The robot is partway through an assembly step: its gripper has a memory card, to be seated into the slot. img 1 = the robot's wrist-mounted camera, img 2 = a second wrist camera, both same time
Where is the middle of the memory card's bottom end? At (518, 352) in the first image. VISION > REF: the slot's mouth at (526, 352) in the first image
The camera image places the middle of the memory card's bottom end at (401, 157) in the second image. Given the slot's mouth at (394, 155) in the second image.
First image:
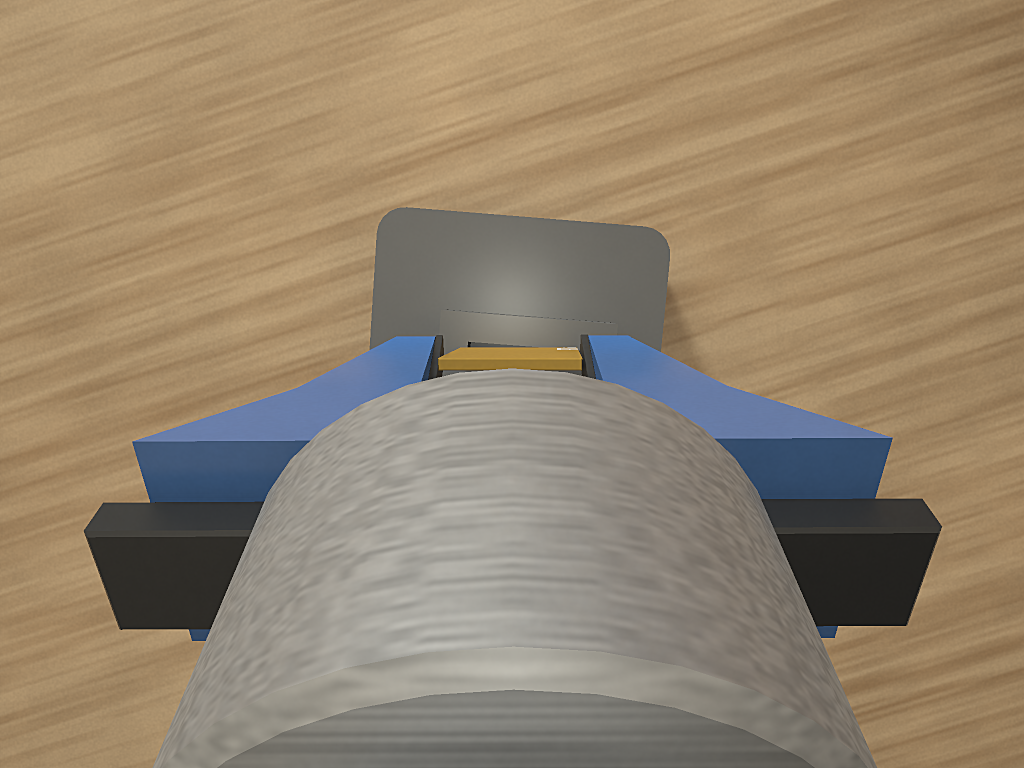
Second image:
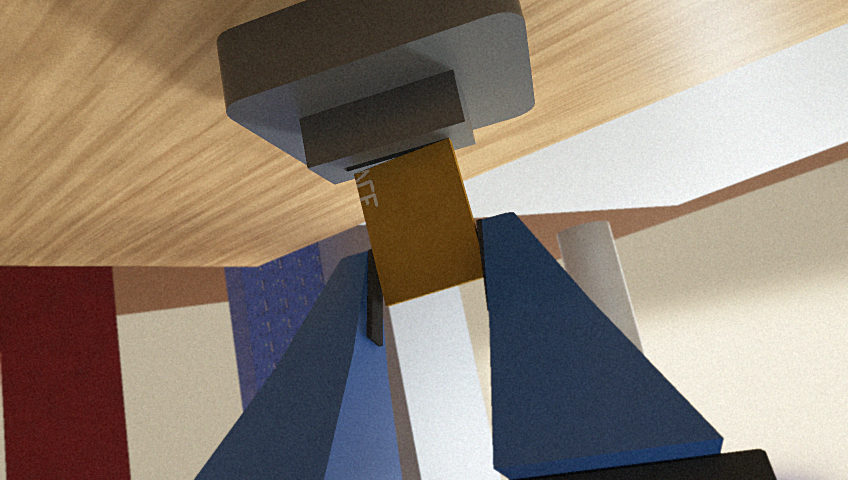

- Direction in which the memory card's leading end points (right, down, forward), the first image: [0.05, -0.10, 0.99]
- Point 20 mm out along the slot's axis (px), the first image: (528, 359)
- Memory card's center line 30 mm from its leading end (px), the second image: (434, 282)
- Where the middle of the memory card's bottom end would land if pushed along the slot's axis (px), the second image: (400, 153)
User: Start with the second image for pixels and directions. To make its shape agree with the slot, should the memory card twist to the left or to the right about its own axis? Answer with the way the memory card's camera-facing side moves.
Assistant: Right
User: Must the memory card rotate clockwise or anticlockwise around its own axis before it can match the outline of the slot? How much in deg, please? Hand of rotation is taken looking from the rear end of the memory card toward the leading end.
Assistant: Clockwise, 5 degrees
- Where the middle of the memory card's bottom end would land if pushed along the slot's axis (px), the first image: (518, 352)
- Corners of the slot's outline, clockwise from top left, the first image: (467, 341), (586, 351), (585, 363), (467, 354)
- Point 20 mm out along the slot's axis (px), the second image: (410, 239)
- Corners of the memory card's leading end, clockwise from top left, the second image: (353, 173), (448, 137), (451, 139), (357, 175)
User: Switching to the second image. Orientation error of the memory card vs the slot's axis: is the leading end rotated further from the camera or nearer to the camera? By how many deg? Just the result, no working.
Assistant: Further, 1 degree
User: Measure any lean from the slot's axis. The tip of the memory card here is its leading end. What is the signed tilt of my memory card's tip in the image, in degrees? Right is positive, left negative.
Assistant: -3°
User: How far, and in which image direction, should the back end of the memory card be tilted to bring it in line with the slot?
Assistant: 3° to the left
